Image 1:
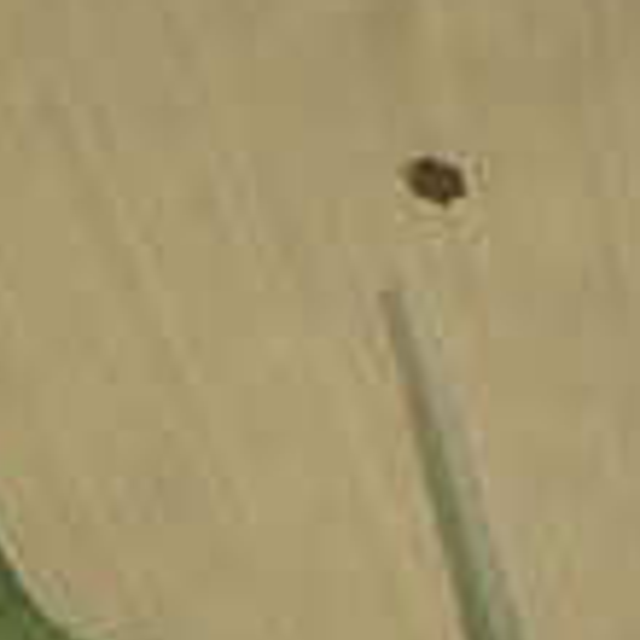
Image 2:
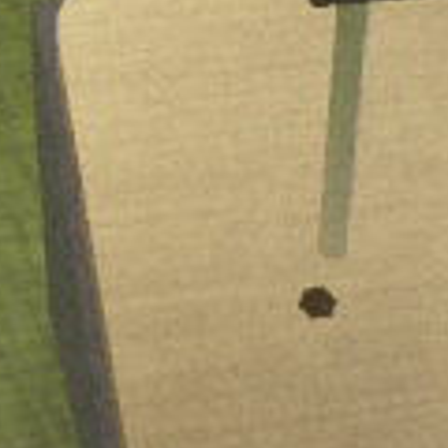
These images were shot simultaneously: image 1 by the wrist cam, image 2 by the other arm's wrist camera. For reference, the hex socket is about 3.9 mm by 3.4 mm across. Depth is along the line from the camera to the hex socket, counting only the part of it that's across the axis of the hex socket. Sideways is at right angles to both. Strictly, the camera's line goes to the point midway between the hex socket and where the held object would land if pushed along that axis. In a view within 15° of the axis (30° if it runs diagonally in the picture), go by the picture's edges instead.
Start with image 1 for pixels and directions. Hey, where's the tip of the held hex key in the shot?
[404, 298]

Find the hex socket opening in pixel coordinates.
[433, 182]

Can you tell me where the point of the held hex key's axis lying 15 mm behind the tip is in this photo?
[453, 481]

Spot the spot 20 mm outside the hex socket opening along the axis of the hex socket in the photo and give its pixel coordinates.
[370, 419]

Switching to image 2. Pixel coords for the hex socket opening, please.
[317, 302]

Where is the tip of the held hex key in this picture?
[332, 251]

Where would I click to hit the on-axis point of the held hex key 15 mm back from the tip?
[343, 124]

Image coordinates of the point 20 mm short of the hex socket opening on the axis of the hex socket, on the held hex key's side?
[343, 195]

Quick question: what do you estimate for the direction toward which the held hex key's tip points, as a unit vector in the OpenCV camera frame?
[-0.06, 0.84, 0.53]

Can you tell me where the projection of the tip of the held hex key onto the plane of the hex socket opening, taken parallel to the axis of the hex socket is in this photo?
[320, 302]

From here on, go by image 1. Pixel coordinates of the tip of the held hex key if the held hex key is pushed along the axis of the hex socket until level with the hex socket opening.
[434, 186]

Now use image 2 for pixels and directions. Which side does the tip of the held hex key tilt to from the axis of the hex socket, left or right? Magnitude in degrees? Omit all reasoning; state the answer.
6.8° right

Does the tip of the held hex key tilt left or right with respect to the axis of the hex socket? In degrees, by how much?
6.8° right

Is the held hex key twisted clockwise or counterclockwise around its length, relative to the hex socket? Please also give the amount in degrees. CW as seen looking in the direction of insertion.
Can't tell exactly from this view: probably between 18.0° clockwise and 10.0° counterclockwise. I'd look again from closer, or from another side.

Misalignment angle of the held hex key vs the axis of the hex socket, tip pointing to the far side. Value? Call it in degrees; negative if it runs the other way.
-19.2

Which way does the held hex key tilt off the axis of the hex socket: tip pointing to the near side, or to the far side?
near side

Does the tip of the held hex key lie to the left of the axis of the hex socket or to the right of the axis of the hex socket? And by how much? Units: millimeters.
0 mm

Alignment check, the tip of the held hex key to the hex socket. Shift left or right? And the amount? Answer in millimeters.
0 mm
